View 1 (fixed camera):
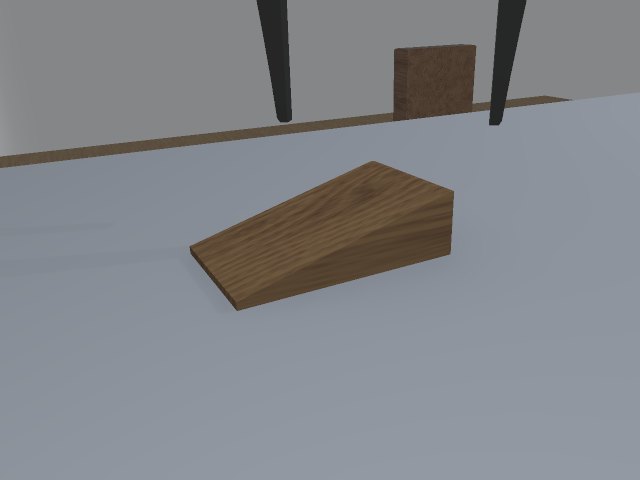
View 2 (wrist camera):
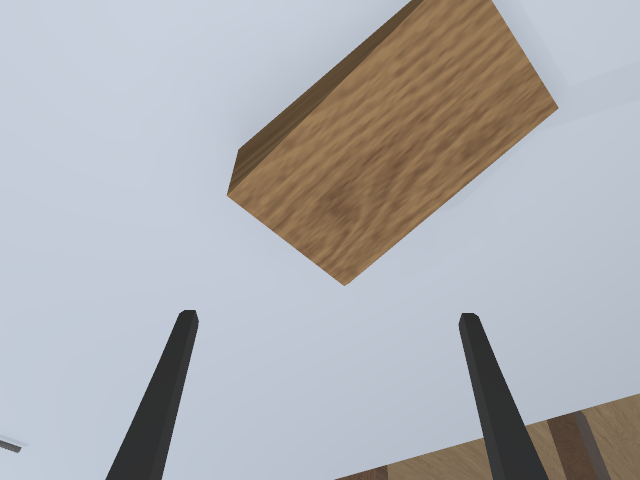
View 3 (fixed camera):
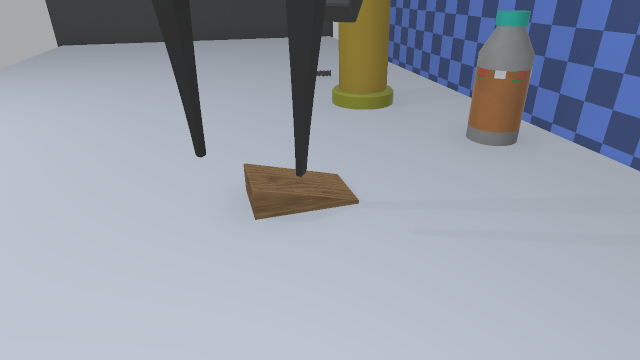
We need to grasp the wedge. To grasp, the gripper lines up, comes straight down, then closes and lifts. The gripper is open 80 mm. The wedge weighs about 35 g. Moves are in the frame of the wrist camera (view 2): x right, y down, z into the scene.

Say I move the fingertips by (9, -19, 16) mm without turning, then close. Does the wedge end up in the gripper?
No

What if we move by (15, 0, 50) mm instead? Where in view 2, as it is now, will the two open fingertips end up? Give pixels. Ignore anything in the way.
(265, 296) and (462, 298)
